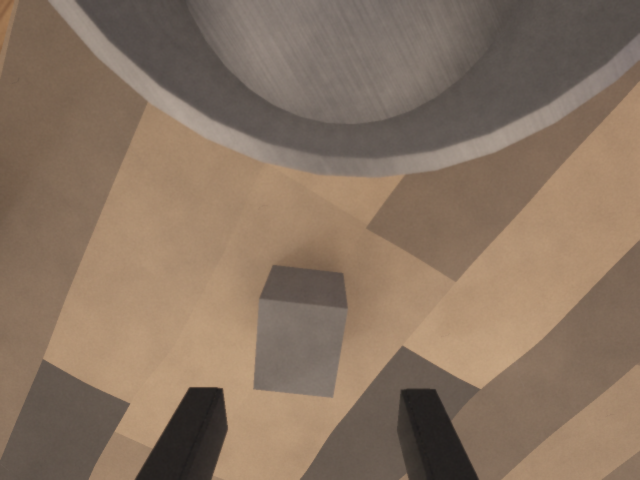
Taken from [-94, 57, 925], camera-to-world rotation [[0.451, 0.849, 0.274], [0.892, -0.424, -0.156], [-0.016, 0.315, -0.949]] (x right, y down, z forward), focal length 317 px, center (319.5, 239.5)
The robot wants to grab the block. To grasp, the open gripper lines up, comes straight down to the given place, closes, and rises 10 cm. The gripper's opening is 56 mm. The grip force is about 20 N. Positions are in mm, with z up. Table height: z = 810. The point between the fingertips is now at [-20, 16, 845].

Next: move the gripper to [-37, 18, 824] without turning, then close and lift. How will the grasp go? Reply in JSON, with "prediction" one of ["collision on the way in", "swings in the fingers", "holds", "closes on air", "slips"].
{"prediction": "holds"}
